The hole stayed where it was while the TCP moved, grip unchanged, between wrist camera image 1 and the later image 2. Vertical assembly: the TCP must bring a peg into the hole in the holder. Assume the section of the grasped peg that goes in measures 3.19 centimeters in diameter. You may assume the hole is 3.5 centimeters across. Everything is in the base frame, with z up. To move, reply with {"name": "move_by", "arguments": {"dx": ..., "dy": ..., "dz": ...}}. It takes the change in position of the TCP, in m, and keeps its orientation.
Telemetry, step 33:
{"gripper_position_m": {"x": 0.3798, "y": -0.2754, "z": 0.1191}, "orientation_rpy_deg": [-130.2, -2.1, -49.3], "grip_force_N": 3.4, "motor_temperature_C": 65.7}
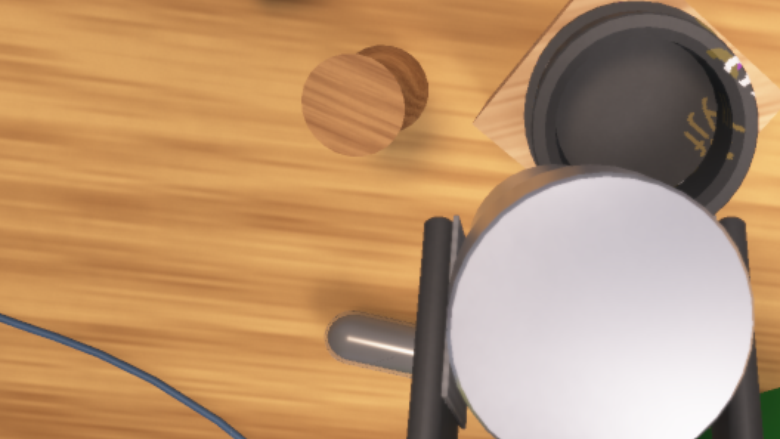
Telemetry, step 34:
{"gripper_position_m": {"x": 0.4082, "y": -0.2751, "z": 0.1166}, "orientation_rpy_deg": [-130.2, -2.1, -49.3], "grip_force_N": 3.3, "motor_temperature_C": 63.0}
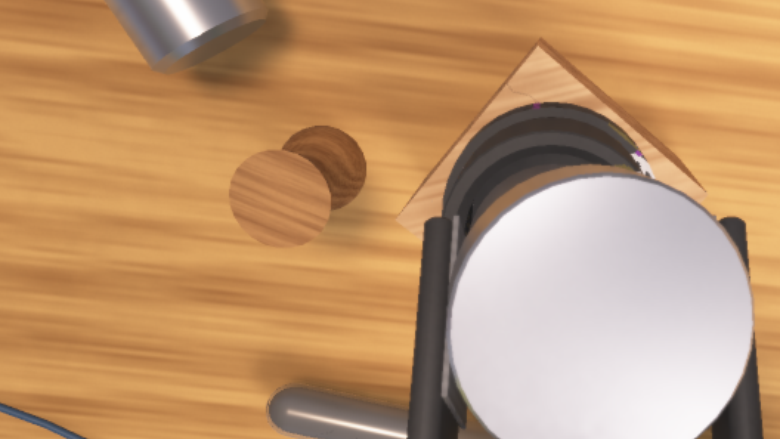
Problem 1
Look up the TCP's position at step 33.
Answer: {"x": 0.3798, "y": -0.2754, "z": 0.1191}
